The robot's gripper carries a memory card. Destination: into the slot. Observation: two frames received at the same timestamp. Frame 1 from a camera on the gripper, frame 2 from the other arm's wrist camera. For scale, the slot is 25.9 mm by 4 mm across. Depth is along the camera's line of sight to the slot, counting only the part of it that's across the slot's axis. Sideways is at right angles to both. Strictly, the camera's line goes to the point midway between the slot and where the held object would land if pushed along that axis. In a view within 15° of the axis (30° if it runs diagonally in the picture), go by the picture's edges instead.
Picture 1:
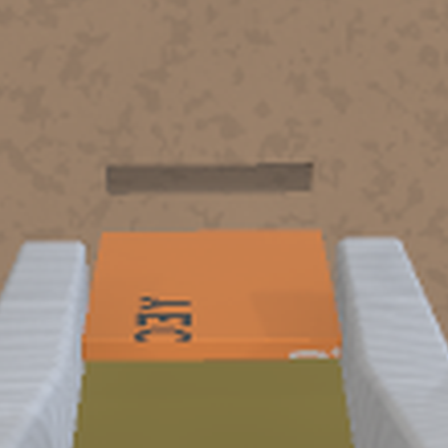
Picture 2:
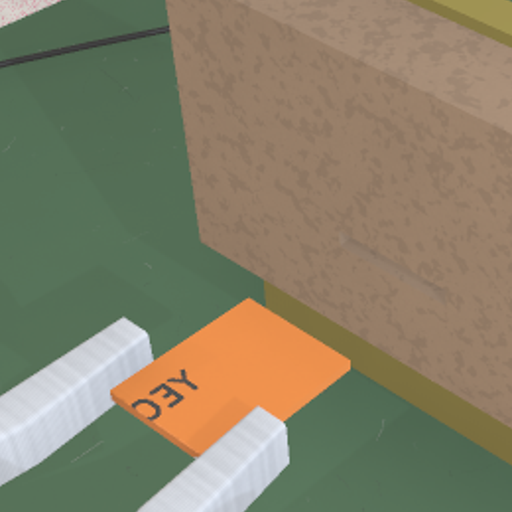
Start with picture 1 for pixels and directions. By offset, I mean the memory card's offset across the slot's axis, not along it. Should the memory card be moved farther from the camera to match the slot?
Yes

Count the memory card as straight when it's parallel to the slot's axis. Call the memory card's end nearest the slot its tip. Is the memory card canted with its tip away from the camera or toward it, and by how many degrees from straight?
Tip away from the camera, 5.8°

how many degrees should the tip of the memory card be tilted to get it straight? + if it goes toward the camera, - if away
+5.8°
